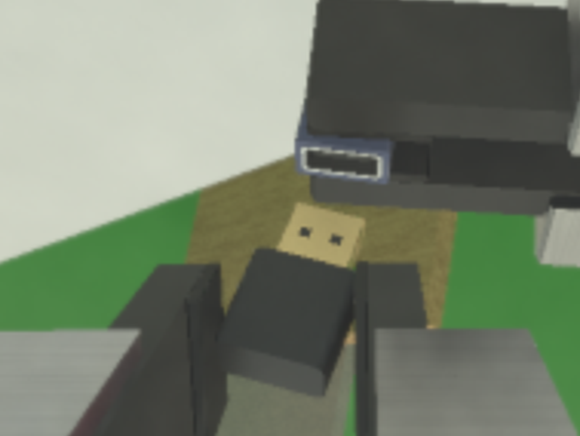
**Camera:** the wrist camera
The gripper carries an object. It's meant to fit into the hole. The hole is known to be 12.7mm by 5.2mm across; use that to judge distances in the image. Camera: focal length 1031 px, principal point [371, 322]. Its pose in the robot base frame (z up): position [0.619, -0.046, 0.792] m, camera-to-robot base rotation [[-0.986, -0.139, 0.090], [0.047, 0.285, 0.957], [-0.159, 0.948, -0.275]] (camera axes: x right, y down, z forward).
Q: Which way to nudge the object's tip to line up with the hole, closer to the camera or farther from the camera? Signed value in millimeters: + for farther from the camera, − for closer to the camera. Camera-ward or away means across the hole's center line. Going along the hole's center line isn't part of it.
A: -1.7
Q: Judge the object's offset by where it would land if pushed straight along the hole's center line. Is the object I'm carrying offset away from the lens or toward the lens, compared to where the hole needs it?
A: It's offset away from the lens.
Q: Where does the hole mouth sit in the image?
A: [341, 162]
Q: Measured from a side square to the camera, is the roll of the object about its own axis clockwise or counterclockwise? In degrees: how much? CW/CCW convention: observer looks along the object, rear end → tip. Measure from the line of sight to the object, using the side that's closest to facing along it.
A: Counterclockwise, 15°
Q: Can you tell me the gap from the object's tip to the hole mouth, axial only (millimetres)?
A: 10.7 mm
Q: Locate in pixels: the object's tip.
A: [331, 218]
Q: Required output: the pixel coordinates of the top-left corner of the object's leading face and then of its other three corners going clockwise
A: [297, 201], [365, 218], [365, 234], [298, 218]
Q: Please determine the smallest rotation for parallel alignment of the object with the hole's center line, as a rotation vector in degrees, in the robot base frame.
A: [-2, -9, -2]
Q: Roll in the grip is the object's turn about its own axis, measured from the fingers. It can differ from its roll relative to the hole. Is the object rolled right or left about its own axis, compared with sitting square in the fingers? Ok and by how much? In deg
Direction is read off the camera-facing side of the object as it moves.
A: Right, 1°
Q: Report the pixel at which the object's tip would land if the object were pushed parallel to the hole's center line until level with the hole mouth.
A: [341, 169]
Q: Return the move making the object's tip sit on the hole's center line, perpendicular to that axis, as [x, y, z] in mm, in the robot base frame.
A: [-0.1, -1.7, -0.4]
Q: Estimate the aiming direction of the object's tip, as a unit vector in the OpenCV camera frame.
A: [0.29, -0.81, 0.52]
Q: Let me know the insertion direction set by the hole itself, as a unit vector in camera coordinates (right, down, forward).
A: [0.14, -0.85, 0.50]
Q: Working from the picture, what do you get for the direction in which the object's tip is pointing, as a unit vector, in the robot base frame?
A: [-0.13, 0.28, -0.95]
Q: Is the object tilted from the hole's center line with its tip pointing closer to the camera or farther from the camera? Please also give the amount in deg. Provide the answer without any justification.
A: Farther, 1°
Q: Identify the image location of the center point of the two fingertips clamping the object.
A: [290, 332]
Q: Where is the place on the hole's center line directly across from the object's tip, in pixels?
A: [331, 212]
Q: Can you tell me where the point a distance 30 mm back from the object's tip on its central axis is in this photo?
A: [270, 365]
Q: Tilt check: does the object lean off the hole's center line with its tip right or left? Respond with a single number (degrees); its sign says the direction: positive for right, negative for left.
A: 9
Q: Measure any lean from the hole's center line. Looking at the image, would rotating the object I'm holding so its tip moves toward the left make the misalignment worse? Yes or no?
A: No
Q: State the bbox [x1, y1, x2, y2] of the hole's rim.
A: [305, 148, 378, 176]
